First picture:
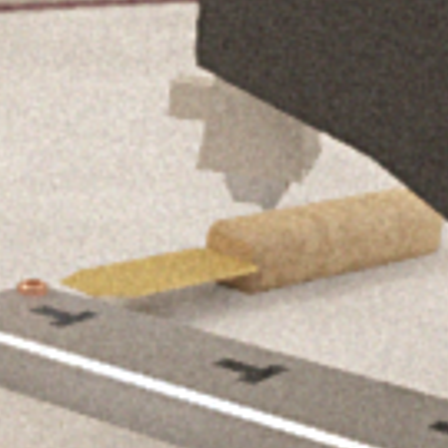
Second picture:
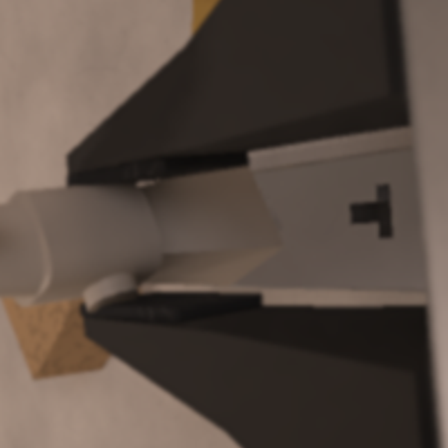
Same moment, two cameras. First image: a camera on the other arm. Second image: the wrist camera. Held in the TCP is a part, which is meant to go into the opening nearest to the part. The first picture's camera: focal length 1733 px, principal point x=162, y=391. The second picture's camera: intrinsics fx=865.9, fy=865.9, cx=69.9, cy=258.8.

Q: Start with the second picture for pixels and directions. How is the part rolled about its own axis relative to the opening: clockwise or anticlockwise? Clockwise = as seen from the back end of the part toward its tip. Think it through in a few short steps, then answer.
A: Across its tip, its midline runs from x=256, y=204 to x=271, y=236
Matched to the opening, that would run from x=262, y=201 to x=265, y=238
So it's rolled about 25° anticlockwise
Final answer: anticlockwise

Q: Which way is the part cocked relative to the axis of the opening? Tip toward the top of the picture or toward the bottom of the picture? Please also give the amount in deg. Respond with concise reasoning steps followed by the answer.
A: Tip at x=263, y=220
50 mm back along its center line: x=39, y=247
If it were straight, that would be at x=30, y=235
The difference has a component of 12.0 px toward the bottom of the picture
At about 6.1 px/mm, that's 12.0 / 6.1 = 2.0 mm
Its back end leans asin(2.0 / 50) = 2° that way, so its tip points toward the top of the picture
Final answer: 2 deg up

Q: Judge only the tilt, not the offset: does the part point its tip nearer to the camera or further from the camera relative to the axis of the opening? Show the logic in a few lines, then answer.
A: If it were straight, the part would be seen about 49° from end-on
It's seen about 46° from end-on
Its back end leans 49 - 46 = 3° nearer to the camera, so its tip points further from the camera
Final answer: further
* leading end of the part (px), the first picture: x=256, y=202
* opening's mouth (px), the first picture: x=245, y=368
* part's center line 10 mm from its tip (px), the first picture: x=261, y=142
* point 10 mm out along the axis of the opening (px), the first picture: x=248, y=312
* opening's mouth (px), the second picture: x=370, y=212
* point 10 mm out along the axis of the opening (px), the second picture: x=335, y=214
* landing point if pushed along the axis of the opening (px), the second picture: x=371, y=212
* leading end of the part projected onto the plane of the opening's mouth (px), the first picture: x=245, y=369
